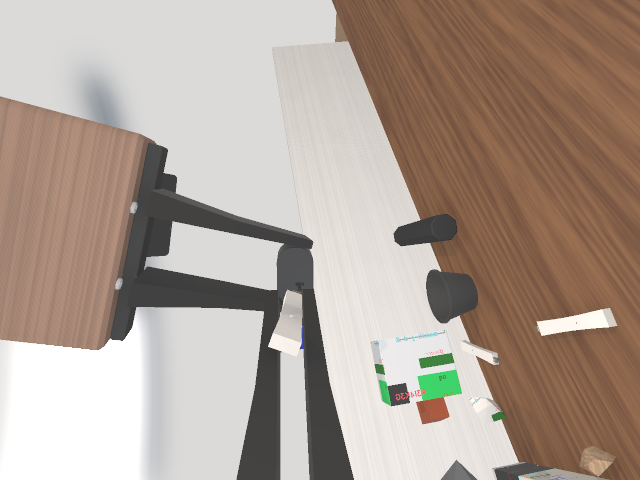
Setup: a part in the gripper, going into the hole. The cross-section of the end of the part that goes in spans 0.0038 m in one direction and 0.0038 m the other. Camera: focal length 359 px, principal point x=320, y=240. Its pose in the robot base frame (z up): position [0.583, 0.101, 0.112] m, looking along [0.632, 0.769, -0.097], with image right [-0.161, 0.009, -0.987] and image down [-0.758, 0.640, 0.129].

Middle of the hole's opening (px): x=299, y=286
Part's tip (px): x=295, y=295
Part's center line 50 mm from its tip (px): x=286, y=335
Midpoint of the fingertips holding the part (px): x=290, y=302
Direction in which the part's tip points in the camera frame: [-0.01, -0.10, 0.99]
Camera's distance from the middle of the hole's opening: 18.3 cm
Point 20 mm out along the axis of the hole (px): x=301, y=299
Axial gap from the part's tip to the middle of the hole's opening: 19.7 mm
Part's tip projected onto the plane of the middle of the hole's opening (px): x=294, y=282
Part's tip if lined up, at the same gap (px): x=301, y=299
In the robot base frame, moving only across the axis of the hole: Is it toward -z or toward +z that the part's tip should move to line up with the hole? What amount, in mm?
-z, 2.3 mm
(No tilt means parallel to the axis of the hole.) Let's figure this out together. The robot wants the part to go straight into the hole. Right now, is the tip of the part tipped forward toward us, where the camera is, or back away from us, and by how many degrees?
Back away from us, 4 degrees.
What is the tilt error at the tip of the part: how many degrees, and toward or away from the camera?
4° away from the camera
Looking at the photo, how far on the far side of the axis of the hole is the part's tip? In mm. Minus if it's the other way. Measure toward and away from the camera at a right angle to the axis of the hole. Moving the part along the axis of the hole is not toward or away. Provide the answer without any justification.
-2.3
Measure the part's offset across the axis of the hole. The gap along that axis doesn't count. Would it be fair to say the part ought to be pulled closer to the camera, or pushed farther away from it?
pushed
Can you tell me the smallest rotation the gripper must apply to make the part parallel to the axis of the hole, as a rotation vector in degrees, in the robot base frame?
[2, -3, -4]
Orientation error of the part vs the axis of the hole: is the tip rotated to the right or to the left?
Right
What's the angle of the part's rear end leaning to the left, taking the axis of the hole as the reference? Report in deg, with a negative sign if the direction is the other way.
4
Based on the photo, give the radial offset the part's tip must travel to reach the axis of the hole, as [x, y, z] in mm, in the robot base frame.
[-1.6, 1.8, -2.3]
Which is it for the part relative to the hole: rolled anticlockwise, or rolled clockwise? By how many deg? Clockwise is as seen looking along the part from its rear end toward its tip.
Hard to tell from this view: somewhere between 33° clockwise and 1° clockwise. I'd look again from closer, or from another side.
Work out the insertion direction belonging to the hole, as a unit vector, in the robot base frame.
[0.76, 0.65, -0.03]
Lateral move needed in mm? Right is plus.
2.4 mm
